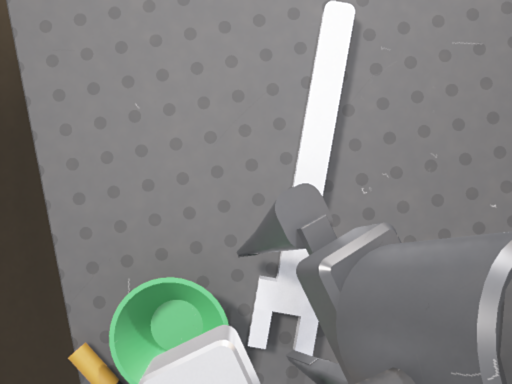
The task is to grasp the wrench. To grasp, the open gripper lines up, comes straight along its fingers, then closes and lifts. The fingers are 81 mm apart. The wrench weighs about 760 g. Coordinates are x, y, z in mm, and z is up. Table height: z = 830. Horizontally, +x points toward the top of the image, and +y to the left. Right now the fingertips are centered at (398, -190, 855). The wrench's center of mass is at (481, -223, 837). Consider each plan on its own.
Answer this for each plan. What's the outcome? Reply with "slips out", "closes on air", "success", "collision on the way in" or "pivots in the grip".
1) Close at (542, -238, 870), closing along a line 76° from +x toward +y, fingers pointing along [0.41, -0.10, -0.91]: closes on air
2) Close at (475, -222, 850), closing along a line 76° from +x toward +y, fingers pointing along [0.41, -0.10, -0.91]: closes on air
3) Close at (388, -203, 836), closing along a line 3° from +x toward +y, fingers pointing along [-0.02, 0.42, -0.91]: collision on the way in
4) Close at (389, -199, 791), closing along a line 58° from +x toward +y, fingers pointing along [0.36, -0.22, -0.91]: collision on the way in
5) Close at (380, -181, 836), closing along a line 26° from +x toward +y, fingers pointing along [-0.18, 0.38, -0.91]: pivots in the grip
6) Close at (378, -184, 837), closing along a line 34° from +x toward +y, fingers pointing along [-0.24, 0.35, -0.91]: pivots in the grip
